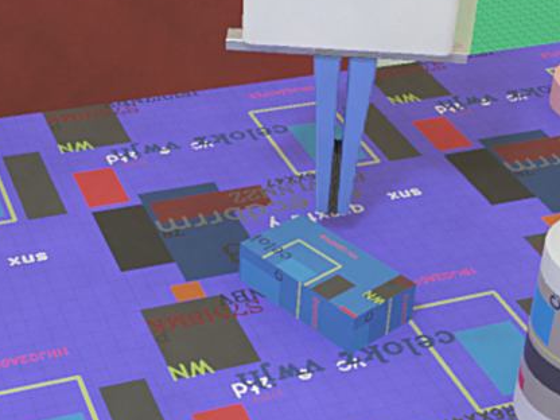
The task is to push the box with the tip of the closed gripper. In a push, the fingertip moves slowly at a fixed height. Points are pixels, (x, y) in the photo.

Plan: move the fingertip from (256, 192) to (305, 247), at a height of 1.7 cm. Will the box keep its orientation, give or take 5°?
Yes.
